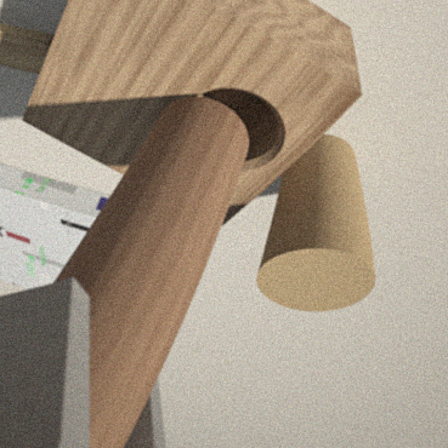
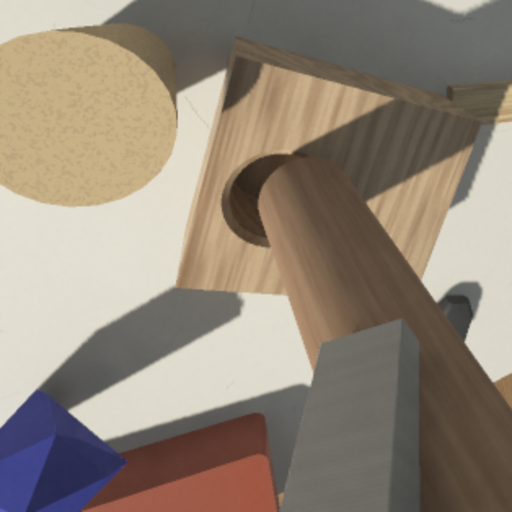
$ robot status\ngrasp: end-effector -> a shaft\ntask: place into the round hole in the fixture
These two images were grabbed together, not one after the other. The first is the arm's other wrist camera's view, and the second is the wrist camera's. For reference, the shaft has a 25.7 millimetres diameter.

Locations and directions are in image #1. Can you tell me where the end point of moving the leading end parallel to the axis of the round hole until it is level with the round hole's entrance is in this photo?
(204, 129)
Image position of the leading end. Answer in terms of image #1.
(203, 134)
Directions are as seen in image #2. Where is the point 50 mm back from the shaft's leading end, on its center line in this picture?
(368, 321)
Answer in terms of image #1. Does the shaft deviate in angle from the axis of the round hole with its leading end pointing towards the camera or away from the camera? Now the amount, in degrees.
away, 5 degrees
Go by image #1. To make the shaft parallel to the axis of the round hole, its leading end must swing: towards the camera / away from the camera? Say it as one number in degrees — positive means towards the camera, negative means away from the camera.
5
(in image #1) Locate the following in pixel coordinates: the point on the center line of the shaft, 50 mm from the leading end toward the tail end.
(133, 276)
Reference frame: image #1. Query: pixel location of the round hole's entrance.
(229, 132)
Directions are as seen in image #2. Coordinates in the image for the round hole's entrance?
(279, 200)
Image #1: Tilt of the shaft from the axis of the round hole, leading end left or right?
right
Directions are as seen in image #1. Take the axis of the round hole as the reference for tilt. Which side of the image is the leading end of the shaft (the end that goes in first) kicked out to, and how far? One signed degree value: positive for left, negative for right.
-6°
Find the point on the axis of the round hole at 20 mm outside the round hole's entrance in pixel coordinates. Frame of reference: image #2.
(286, 237)
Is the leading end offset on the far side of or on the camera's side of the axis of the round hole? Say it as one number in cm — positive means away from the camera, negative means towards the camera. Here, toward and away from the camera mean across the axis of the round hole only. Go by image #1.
0.11
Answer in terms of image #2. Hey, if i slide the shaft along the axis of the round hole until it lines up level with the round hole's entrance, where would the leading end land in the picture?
(303, 192)
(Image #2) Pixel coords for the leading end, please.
(304, 195)
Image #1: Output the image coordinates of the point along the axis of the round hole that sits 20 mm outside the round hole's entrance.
(217, 186)
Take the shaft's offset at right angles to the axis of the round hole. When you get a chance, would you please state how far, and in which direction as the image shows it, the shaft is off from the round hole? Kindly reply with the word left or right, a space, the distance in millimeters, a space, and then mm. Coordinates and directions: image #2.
right 6.8 mm
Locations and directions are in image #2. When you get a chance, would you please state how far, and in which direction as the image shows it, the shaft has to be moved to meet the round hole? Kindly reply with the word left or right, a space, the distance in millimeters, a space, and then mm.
left 6.8 mm
